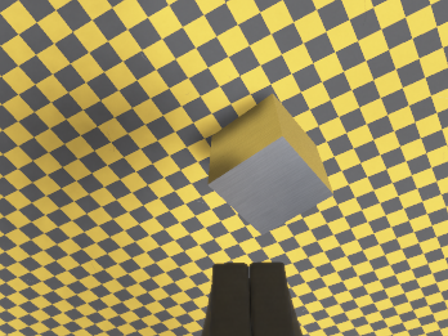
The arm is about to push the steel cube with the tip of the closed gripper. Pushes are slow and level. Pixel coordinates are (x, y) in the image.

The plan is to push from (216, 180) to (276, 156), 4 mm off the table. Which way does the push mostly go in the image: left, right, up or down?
right

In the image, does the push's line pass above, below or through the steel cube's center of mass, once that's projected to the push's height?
Below it

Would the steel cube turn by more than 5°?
Yes
